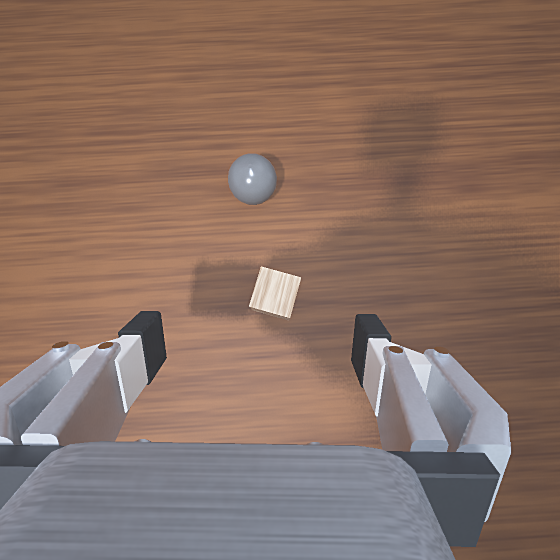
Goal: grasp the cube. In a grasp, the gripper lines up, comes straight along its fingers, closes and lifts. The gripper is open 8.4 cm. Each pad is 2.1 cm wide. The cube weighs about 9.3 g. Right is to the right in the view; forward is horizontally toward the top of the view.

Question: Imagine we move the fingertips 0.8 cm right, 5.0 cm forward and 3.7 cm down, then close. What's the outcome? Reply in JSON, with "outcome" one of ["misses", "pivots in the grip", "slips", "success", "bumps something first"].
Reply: {"outcome": "slips"}

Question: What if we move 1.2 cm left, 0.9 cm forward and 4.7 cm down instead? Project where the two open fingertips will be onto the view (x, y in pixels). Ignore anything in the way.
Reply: [175, 321] and [314, 323]

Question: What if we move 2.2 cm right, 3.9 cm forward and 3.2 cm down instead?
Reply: [228, 268] and [374, 269]

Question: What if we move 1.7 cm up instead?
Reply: [147, 335] and [363, 338]

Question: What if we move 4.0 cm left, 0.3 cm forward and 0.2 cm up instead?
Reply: [72, 329] and [261, 332]

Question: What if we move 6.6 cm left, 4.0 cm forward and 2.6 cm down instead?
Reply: [70, 262] and [220, 264]

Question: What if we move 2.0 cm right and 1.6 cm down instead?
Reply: [216, 336] and [384, 338]

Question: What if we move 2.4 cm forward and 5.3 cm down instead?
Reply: [199, 297] and [331, 299]

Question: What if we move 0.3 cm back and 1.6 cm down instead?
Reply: [176, 342] and [345, 344]
